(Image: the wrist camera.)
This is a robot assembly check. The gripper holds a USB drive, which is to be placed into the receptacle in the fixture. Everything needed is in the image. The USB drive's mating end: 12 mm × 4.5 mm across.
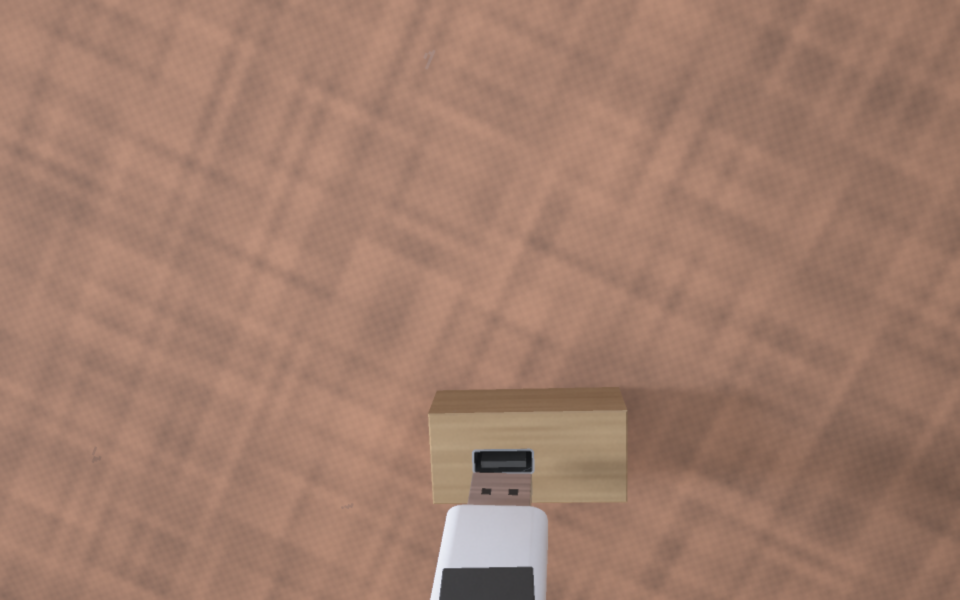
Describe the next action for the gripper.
Swing the USB drive's rear end 17° to the near side, pivoting on its tip. Then push it straight in.
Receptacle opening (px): (503, 461)
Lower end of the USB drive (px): (502, 480)
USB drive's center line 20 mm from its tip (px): (494, 555)
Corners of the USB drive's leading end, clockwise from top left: (472, 471), (531, 472), (532, 490), (474, 488)
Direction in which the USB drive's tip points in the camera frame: [0.10, -0.47, 0.88]
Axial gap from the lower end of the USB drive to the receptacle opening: 9.3 mm
